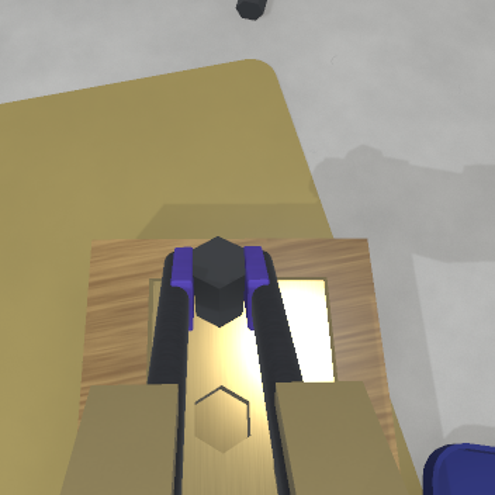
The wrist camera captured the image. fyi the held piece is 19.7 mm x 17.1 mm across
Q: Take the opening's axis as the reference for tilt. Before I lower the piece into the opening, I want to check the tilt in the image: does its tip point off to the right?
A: Yes
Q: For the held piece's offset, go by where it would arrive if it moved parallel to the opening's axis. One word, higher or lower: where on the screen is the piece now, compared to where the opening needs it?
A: higher
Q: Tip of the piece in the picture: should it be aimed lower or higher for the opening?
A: higher
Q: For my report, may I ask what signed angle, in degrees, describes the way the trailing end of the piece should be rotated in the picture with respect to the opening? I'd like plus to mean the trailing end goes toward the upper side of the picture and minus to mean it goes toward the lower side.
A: -10°
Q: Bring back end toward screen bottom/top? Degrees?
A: Toward screen bottom, 10°
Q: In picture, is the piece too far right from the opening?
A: No
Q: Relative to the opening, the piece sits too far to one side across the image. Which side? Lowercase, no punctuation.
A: left
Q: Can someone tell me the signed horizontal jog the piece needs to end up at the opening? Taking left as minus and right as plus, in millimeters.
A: +1.4 mm
